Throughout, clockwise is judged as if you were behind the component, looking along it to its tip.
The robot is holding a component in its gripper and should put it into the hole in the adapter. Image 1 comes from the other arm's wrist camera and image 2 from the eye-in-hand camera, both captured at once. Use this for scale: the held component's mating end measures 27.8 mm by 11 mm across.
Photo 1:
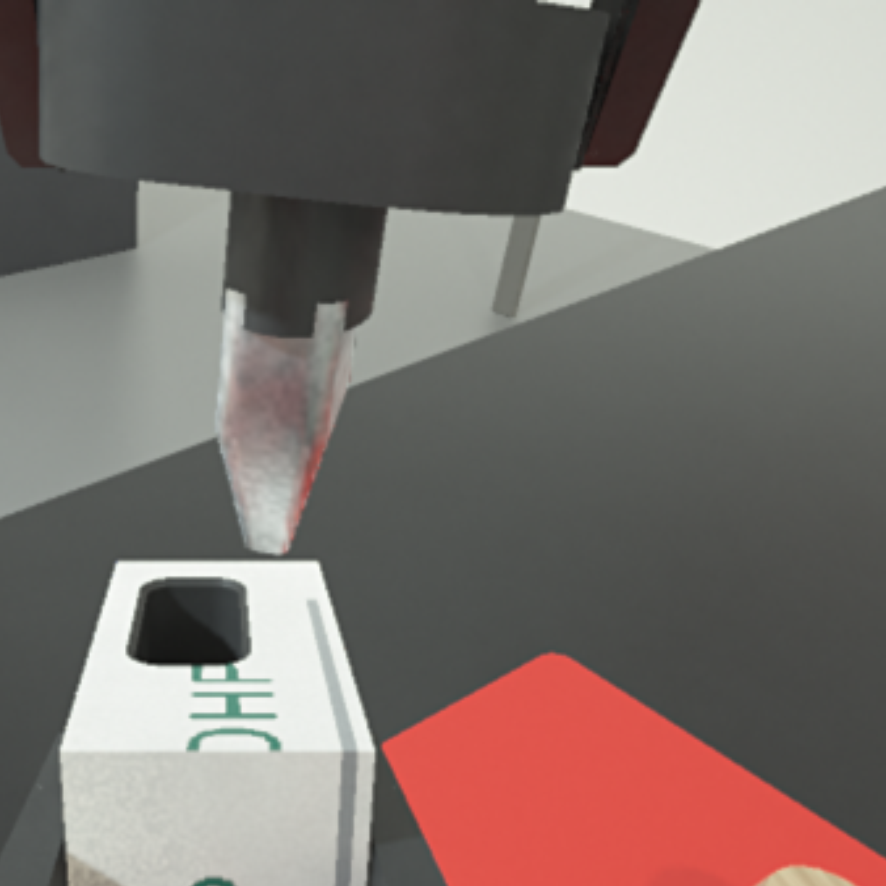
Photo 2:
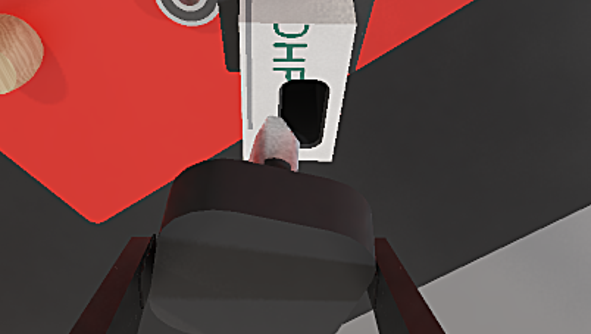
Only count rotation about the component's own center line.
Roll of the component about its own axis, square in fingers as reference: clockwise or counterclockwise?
clockwise
